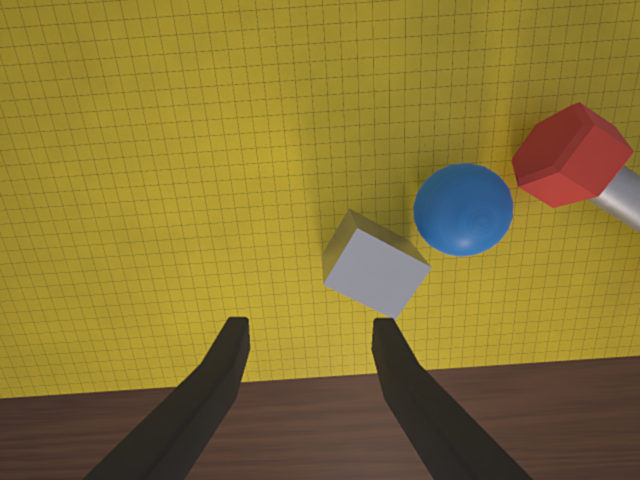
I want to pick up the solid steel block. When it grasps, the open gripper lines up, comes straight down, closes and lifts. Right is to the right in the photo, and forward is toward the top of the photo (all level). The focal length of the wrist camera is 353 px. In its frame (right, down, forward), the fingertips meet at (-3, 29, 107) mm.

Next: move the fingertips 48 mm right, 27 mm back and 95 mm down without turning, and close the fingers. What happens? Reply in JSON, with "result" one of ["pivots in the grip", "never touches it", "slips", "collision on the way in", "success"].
{"result": "collision on the way in"}

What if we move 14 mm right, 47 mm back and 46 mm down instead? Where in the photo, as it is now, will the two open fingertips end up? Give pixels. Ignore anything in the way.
(303, 365) and (382, 365)

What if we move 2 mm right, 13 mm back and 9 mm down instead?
(261, 352) and (371, 353)

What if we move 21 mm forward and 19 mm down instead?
(255, 246) and (366, 247)
